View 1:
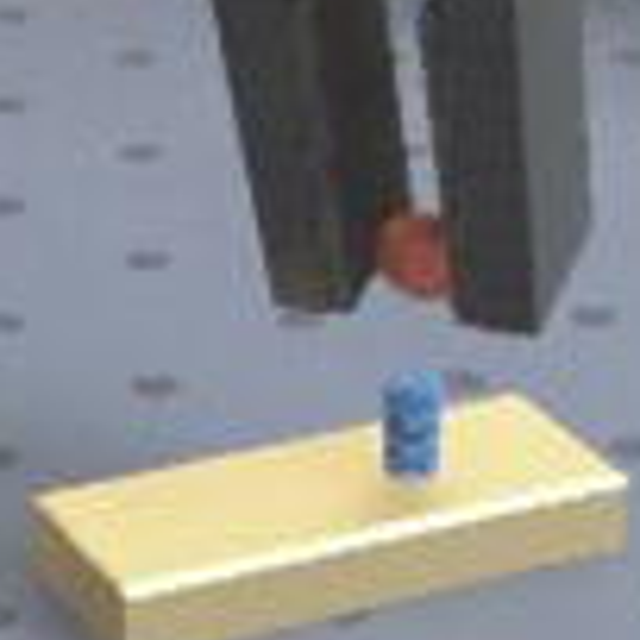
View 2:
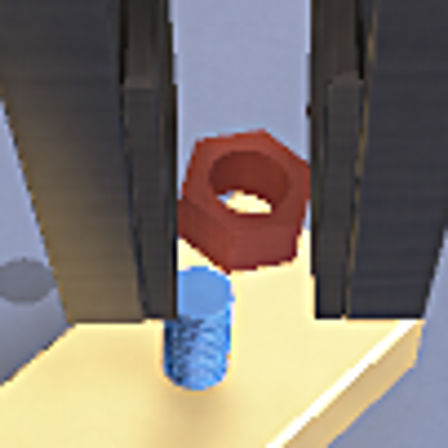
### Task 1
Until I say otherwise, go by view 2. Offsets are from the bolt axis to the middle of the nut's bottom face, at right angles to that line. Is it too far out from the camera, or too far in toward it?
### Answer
Too far in toward the camera, 2.9 mm.
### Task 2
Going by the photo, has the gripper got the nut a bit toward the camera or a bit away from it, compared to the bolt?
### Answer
A bit toward the camera, 2.9 mm.
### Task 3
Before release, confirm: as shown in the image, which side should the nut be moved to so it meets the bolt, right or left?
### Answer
Left
